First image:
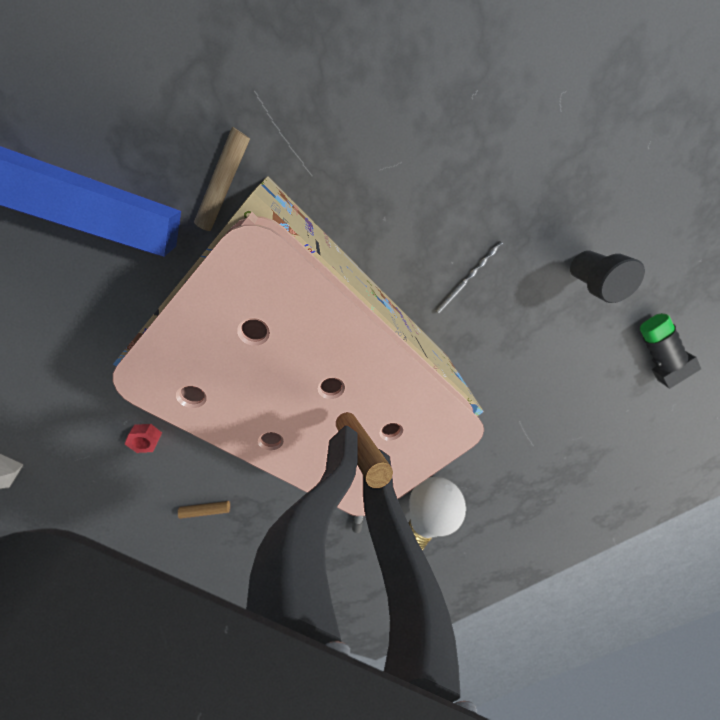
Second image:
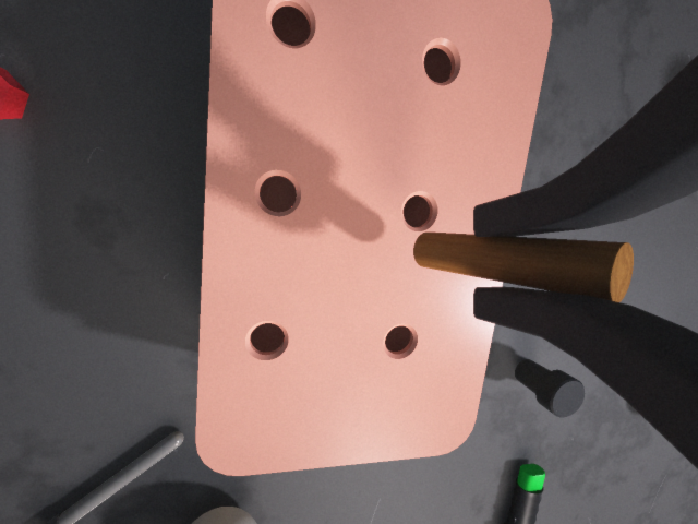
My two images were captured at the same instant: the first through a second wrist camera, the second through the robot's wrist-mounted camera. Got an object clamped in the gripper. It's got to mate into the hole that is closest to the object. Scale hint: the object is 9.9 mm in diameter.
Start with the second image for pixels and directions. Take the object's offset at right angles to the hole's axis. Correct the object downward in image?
No
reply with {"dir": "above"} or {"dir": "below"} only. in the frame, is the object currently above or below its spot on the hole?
{"dir": "below"}
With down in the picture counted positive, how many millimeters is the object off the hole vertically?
10.9 mm
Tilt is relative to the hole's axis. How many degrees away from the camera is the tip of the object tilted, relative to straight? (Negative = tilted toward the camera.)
-18°
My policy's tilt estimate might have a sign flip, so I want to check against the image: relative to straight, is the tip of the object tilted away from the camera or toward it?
The tip is tilted toward the camera.
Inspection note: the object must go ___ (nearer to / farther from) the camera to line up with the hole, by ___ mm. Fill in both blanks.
Farther from, 2.7 mm
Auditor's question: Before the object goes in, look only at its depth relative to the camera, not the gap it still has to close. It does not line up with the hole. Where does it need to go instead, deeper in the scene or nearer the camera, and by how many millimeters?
Deeper in the scene, 2.7 mm
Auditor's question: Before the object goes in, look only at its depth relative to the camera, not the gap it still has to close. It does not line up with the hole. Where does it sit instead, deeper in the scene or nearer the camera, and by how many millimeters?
Nearer the camera, 2.7 mm
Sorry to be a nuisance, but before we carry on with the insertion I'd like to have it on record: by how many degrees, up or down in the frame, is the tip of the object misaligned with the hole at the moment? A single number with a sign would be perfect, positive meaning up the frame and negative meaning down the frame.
-4°
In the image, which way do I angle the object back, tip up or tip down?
Tip up
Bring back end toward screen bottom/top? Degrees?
Toward screen bottom, 4°
